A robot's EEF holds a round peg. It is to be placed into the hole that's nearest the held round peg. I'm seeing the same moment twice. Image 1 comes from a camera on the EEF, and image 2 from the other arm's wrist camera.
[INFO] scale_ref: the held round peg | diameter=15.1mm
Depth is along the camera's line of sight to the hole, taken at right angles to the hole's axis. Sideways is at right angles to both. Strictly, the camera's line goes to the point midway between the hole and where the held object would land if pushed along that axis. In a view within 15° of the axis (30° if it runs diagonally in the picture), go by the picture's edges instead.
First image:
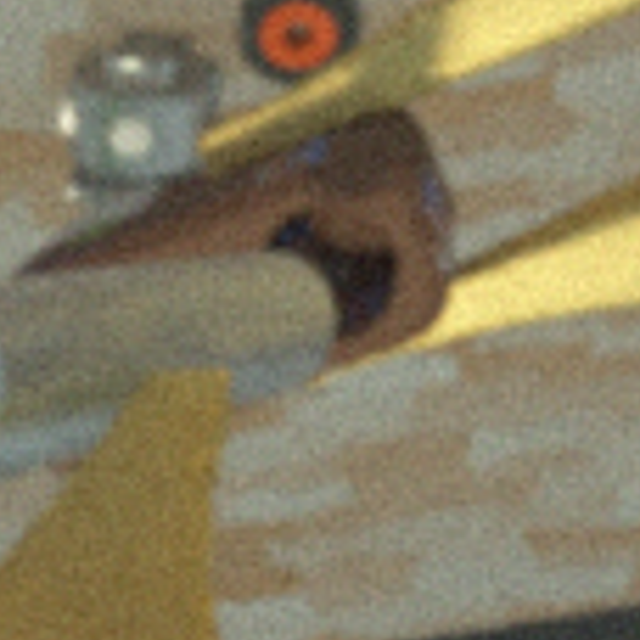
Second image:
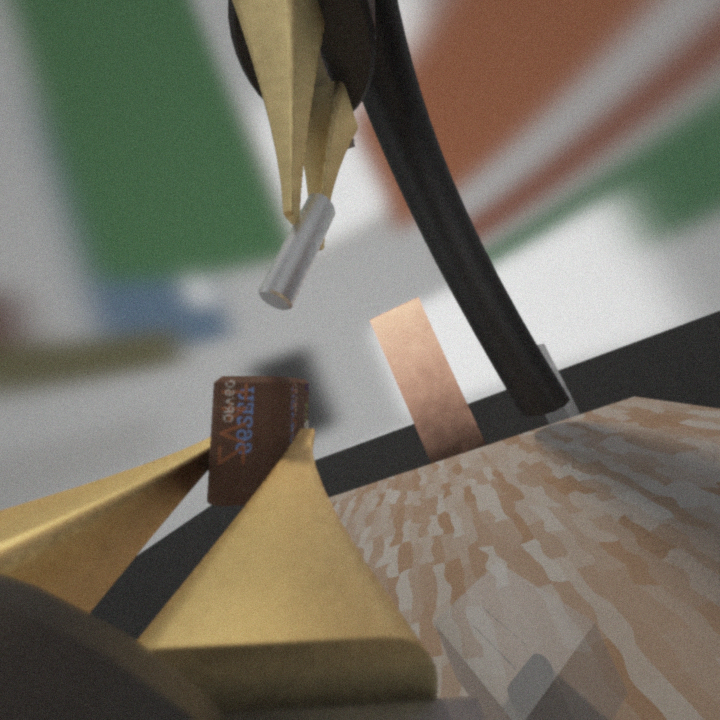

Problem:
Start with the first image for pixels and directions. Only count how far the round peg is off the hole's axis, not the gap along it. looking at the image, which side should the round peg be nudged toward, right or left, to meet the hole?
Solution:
right

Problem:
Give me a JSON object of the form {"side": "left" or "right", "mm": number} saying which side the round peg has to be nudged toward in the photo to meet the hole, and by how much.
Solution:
{"side": "right", "mm": 4}

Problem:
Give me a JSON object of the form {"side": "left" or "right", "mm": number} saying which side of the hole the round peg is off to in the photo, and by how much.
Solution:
{"side": "left", "mm": 4}

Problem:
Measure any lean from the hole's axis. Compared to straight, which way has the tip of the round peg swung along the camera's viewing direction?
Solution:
Away from the camera

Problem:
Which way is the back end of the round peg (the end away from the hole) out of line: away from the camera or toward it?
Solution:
Toward it

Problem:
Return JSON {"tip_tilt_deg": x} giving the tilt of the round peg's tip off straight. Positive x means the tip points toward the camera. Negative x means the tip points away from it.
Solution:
{"tip_tilt_deg": -5}

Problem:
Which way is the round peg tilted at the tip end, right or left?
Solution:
Right

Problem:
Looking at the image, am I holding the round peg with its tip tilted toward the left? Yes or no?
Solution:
No

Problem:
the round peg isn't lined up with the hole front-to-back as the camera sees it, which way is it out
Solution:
forward, toward the camera

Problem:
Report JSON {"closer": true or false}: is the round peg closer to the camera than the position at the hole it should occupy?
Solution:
{"closer": true}
